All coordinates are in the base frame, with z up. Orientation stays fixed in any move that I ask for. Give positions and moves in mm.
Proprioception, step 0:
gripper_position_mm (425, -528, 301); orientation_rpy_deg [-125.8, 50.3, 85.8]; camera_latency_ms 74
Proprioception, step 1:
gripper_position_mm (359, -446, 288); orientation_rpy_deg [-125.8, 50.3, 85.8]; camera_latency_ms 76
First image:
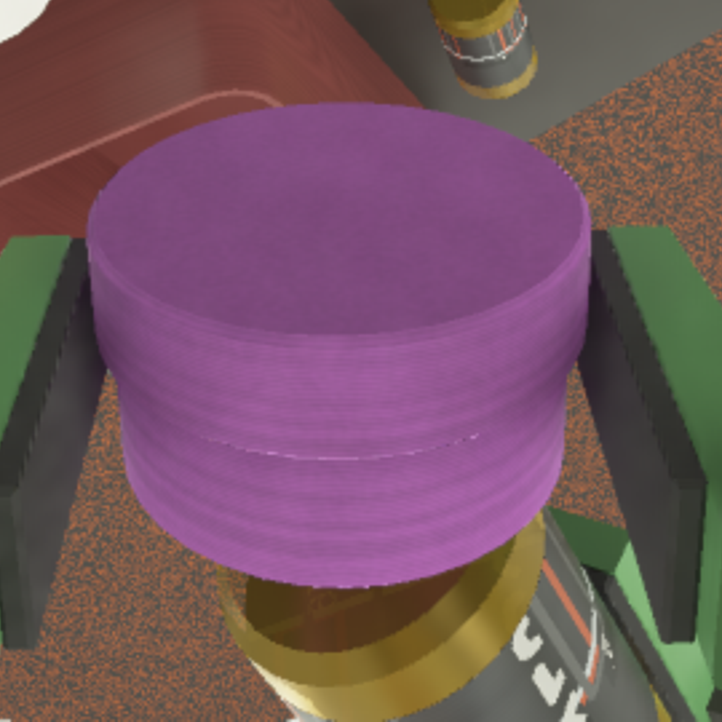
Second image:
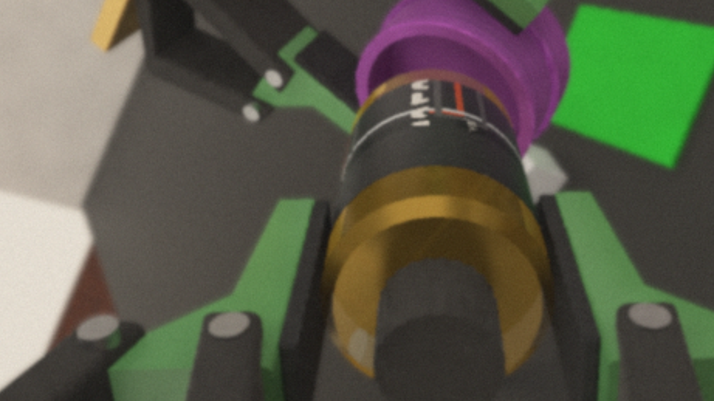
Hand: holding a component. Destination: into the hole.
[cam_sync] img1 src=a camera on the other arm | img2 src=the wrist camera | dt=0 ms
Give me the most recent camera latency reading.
76 ms
